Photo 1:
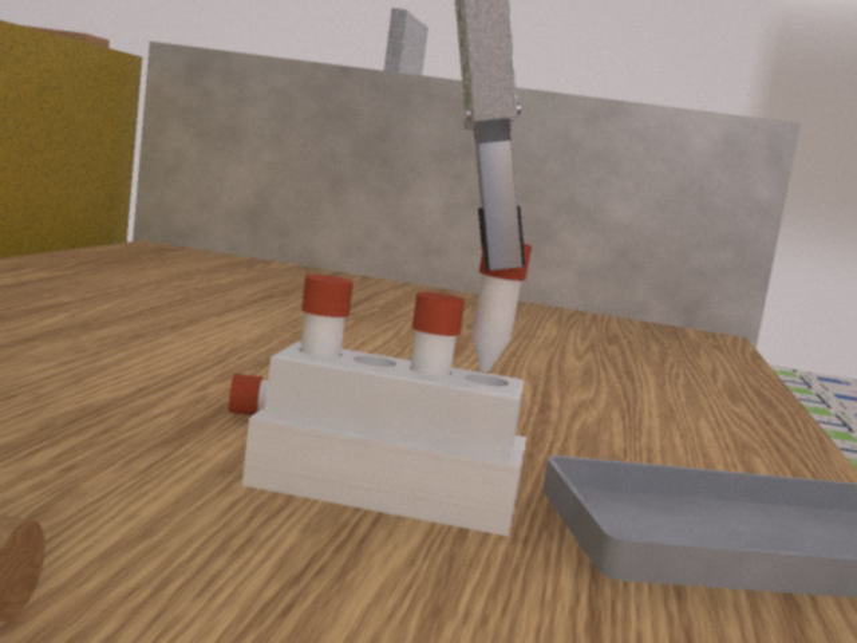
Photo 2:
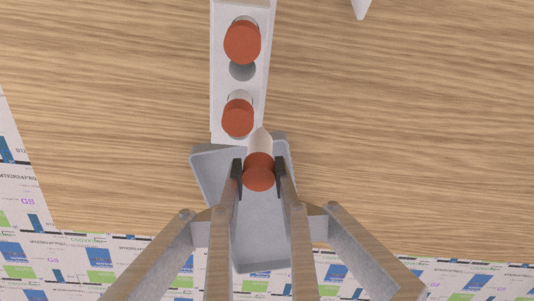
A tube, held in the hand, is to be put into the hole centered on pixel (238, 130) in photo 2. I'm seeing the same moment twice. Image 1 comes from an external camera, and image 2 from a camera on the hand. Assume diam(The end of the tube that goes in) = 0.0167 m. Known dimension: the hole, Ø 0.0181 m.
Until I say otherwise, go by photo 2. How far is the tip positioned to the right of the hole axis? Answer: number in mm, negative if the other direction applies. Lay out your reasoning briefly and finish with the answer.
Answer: Tip at (261, 129), hole at (238, 130)
Gap along the axis ≈ 0.2 mm
Pushed straight in, it lands at (261, 128)
Its miss has a component of 22.7 px to the right
Scale that way ≈ 1.34 px/mm
Offset = 22.7 / 1.34 = 16.9 mm
So: 16.9
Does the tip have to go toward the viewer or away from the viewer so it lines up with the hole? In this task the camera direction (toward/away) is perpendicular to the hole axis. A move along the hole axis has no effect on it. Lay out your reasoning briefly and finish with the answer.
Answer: Photo 2: tip at (261, 129), hole at (238, 130)
Photo 1: tip at (484, 370), hole at (486, 380)
Let g be the gap along the axis, d the offset away from photo 2's camera, and s the offset to the right in photo 2
s ≈ 16.9 mm
In photo 2 it looks -2.8 mm out along the axis: 0.52 g + 0.85 d - 0.06 s = -2.8
In photo 1 it looks 3.9 mm out along the axis: 0.98 g - 0.01 d + 0.22 s = 3.9
Solving: g = 0.2 mm, d = -2.2 mm
So: Away
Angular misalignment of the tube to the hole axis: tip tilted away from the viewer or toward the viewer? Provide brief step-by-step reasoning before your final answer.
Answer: Tip at (261, 129)
50 mm back along its center line: (258, 173)
If it were straight, that would be at (261, 171)
The difference has a component of 2.2 px away from the viewer
At about 1.28 px/mm, that's 2.2 / 1.28 = 1.7 mm
Its rear end leans asin(1.7 / 50) = 2° that way, so its tip points toward the viewer
So: Toward
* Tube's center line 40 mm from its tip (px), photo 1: (501, 279)
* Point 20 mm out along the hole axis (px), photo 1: (493, 332)
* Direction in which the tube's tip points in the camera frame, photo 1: [-0.16, 0.97, 0.20]
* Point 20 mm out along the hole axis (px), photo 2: (236, 145)
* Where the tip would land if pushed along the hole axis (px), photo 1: (484, 371)
